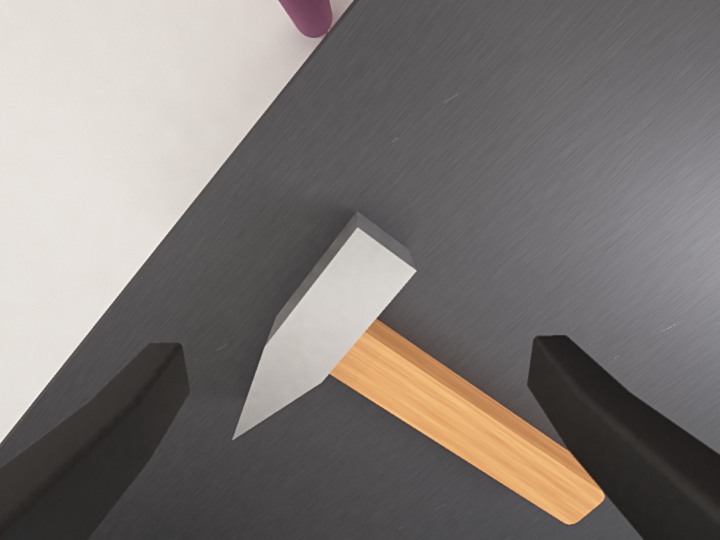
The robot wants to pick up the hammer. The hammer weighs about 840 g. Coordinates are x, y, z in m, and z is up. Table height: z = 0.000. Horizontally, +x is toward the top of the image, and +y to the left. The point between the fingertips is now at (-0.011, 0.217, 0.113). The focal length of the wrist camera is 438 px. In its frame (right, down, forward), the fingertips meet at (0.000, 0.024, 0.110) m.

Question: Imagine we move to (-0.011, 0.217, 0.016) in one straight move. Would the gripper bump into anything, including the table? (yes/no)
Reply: no
